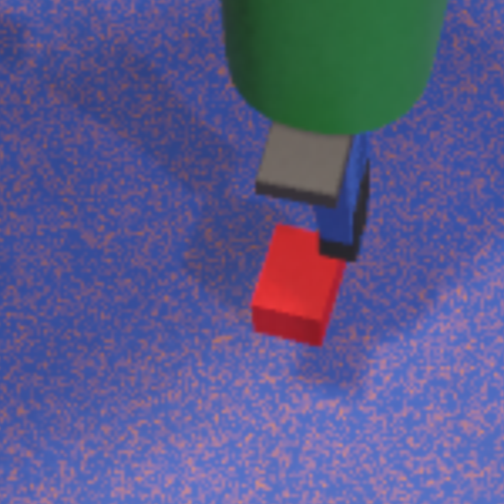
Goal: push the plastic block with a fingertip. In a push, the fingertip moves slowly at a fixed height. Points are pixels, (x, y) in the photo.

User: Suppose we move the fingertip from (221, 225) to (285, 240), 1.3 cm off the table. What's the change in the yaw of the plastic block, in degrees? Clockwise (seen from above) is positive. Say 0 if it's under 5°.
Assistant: 15
